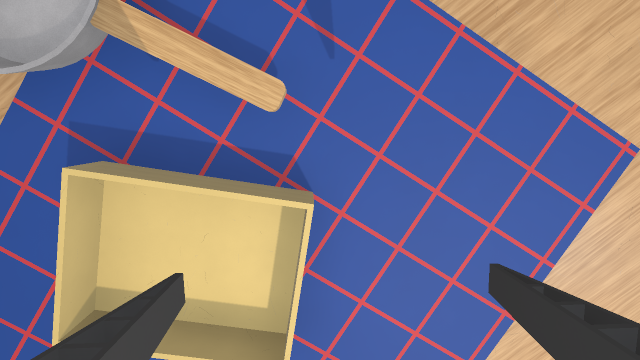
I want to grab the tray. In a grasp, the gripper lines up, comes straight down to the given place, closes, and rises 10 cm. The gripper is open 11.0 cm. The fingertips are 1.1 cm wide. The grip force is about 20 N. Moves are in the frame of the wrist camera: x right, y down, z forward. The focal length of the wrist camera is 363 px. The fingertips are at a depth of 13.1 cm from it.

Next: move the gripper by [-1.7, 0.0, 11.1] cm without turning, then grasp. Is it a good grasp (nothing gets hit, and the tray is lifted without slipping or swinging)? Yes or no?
No
